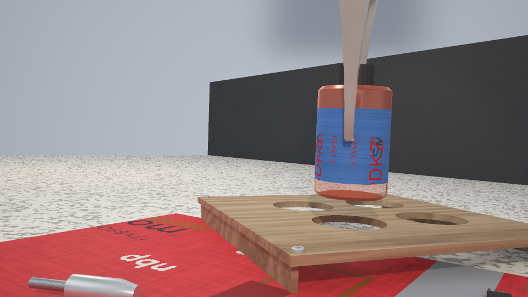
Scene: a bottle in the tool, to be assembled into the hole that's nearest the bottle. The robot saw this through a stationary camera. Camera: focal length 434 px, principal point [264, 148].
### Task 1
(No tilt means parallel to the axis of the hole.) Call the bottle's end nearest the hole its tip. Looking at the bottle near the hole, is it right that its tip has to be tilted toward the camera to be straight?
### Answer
Yes
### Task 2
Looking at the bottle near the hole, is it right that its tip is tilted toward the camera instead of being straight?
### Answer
No
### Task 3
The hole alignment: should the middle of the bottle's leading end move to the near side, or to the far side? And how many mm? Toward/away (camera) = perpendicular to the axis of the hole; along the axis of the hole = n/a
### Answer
Can't tell exactly from this view: somewhere between 3.0 mm to the near side and 11.0 mm to the far side. A closer look or another angle would help.
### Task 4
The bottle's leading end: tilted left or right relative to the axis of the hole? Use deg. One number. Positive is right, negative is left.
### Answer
0
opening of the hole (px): [348, 221]
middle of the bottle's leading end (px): [350, 195]
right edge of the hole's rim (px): [387, 224]
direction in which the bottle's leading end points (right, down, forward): [-0.03, 1.00, 0.06]
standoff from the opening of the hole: 15.3 mm
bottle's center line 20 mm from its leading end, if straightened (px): [351, 160]
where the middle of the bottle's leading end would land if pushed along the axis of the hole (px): [349, 221]
